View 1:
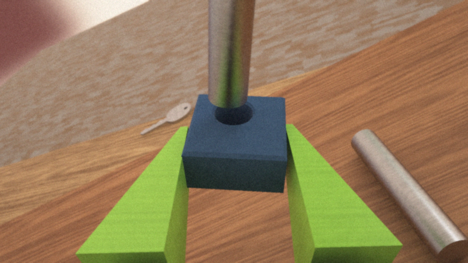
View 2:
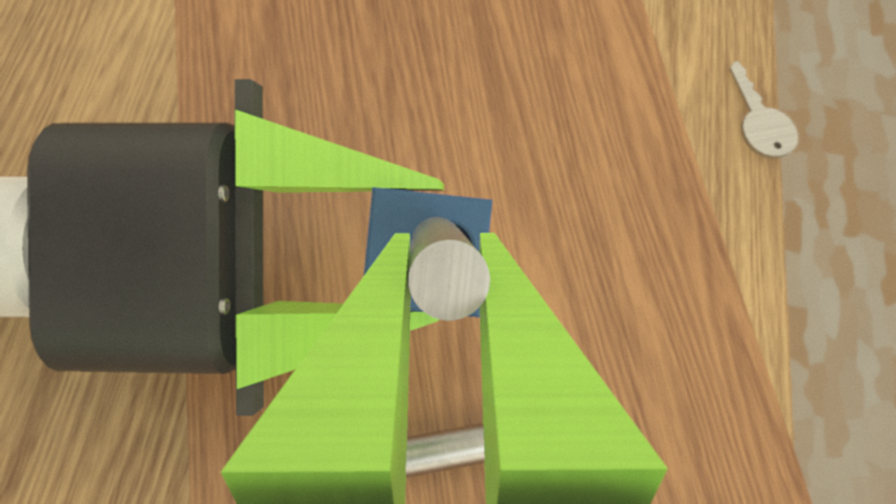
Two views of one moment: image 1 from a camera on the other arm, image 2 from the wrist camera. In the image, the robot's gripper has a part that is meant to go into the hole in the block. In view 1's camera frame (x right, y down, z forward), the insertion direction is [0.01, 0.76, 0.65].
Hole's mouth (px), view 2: (447, 247)
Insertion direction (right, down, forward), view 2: [-0.02, -0.04, 1.00]
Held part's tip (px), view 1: (227, 97)
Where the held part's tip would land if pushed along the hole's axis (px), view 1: (228, 116)
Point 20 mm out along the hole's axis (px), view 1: (232, 66)
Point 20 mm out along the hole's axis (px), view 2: (448, 250)
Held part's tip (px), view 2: (436, 241)

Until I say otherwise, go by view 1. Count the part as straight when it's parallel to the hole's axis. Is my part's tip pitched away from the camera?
No.

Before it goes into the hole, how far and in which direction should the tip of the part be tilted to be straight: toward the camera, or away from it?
2.3° away from the camera
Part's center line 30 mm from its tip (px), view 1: (231, 16)
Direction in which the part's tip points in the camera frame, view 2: [-0.06, -0.10, 0.99]
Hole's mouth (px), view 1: (233, 111)

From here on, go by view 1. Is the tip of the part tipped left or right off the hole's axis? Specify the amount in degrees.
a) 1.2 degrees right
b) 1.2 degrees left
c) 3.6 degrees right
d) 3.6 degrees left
d

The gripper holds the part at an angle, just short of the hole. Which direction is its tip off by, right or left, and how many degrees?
Left, 3.6 degrees
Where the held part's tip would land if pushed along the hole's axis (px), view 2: (437, 241)

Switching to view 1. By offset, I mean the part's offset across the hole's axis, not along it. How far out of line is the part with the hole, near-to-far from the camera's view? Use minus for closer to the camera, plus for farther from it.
-3.2 mm

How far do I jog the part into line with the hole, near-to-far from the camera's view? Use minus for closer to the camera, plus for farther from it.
+3.2 mm
